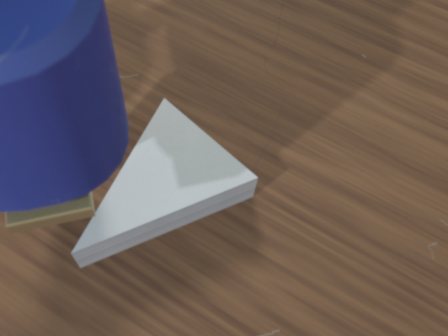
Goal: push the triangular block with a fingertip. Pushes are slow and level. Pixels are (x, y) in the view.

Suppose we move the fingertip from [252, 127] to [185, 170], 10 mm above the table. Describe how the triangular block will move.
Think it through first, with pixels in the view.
In the view, it goes mostly left.
The center of mass is at [167, 182].
The push's line passes through the center of mass.
Pushing left, through the center of mass, slides it with almost no turn.
Answer: It slides along with almost no turn.
